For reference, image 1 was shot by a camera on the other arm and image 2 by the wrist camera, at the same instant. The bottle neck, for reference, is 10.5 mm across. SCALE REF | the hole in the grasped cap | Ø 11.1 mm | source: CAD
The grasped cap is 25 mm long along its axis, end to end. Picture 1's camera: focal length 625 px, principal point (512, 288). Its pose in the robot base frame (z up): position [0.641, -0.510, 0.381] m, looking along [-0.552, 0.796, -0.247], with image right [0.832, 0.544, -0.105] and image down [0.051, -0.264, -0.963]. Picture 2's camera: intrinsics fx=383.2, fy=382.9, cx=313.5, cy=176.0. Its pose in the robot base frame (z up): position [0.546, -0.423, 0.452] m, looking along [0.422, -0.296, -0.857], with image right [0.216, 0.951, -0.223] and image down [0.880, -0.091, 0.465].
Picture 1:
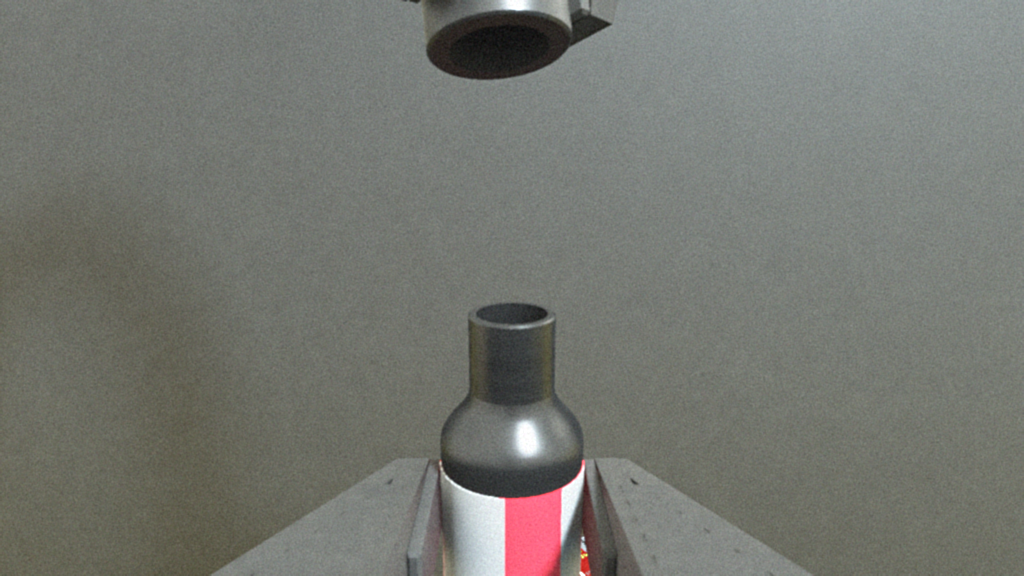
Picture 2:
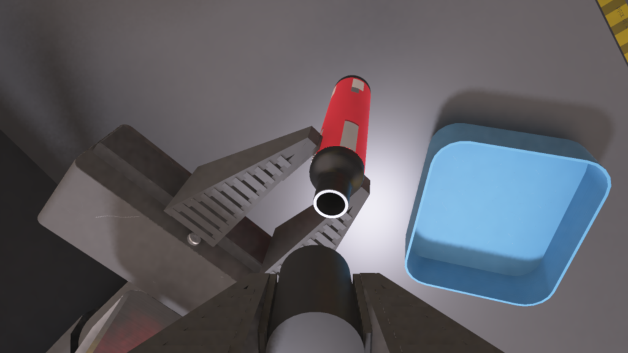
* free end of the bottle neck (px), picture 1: (511, 313)
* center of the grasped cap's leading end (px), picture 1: (499, 50)
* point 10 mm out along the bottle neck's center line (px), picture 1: (511, 229)
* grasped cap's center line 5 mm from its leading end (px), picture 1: (494, 6)
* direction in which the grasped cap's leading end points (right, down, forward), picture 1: [0.11, 0.99, -0.07]
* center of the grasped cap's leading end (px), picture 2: (314, 276)
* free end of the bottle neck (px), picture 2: (330, 204)
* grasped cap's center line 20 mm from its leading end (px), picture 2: (315, 336)
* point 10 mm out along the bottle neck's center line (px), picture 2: (326, 226)
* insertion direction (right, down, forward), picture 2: [0.15, -0.54, 0.83]
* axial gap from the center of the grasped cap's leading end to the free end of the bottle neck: 29.4 mm
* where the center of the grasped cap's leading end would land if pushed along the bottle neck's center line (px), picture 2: (330, 199)
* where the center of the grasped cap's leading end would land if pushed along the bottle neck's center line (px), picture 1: (500, 310)
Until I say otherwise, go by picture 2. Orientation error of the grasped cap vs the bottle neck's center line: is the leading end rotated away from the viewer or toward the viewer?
away
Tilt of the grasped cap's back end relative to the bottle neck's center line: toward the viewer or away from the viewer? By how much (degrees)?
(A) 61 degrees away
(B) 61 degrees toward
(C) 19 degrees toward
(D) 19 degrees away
C
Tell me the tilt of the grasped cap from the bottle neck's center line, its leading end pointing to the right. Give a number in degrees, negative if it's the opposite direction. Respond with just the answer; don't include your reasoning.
-6
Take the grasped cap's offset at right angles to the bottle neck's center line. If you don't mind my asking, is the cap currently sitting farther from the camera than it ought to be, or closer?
closer
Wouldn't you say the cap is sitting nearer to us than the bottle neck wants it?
Yes
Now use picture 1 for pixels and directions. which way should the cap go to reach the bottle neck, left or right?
right
